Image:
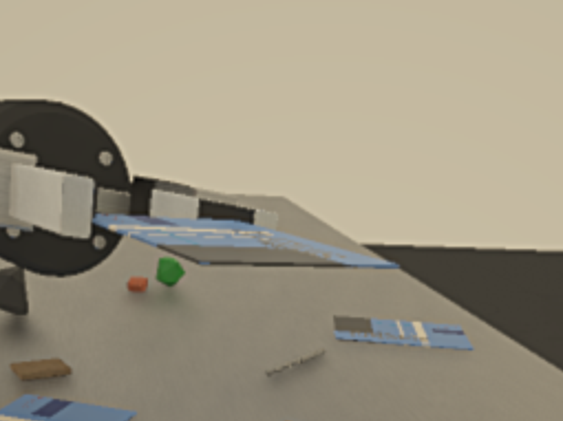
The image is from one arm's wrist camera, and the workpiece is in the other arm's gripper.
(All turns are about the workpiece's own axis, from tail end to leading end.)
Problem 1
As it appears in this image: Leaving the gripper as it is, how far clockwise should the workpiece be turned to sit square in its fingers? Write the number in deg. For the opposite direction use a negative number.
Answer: +6

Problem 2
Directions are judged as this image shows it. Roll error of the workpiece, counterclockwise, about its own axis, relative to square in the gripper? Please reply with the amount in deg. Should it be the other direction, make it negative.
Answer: +6

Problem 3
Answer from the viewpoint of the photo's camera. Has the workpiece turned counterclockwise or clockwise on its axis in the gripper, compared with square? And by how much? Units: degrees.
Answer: counterclockwise, 6°

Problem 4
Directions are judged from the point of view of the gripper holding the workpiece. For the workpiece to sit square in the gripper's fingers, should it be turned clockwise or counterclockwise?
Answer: counterclockwise
